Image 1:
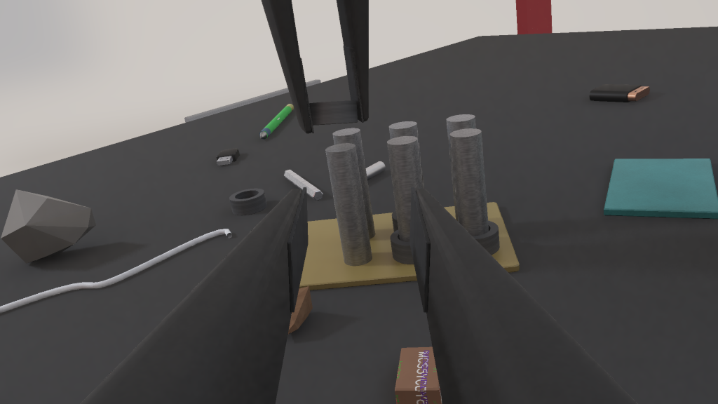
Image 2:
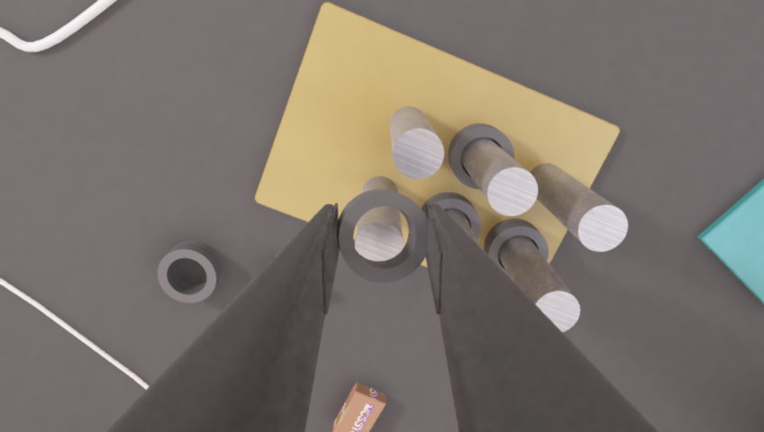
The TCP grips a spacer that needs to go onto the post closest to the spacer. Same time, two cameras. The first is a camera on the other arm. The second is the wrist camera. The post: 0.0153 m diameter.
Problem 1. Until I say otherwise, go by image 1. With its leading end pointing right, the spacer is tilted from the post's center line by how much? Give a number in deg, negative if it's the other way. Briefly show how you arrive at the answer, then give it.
Leading end at (333, 124)
10 mm back along its center line: (331, 104)
If it were straight, that would be at (330, 104)
The difference has a component of 1.9 px right
At about 1.98 px/mm, that's 1.9 / 1.98 = 1.0 mm
Its back end leans asin(1.0 / 10) = 6° that way, so its leading end points left
Final answer: -6

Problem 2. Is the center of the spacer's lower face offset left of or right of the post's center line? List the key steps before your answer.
Leading end at (333, 124), post at (340, 147)
Gap along the axis ≈ 10.7 mm
Pushed straight on, it lands at (336, 144)
Its miss has a component of 3.3 px left
Scale that way ≈ 1.96 px/mm
Offset = 3.3 / 1.96 = 1.7 mm
Final answer: Left

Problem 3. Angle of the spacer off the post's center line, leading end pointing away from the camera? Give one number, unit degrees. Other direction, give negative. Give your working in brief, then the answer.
If it were straight, the spacer would be seen about 77° from end-on
It's seen about 90° from end-on
Its back end leans 90 - 77 = 13° farther from the camera, so its leading end points closer to the camera
Final answer: -13

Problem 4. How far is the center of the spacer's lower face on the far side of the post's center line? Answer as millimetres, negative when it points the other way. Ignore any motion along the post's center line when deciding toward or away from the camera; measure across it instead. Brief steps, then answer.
Image 1: leading end at (333, 124), post at (340, 147)
Image 2: leading end at (379, 232), post at (379, 245)
Let g be the gap along the axis, d the offset away from image 1's camera, and s the offset to the right in image 1
s ≈ -1.7 mm
In image 1 it looks 12.4 mm out along the axis: 0.97 g + 0.26 d = 12.4
In image 2 it looks -3.8 mm out along the axis: 0.35 g - 0.92 d + 0.2 s = -3.8
Solving: g = 10.7 mm, d = 7.8 mm
Final answer: +7.8
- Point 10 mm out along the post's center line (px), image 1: (337, 128)
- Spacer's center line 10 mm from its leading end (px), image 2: (384, 237)
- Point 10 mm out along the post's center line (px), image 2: (379, 256)
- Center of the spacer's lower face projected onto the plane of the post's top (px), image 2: (379, 220)
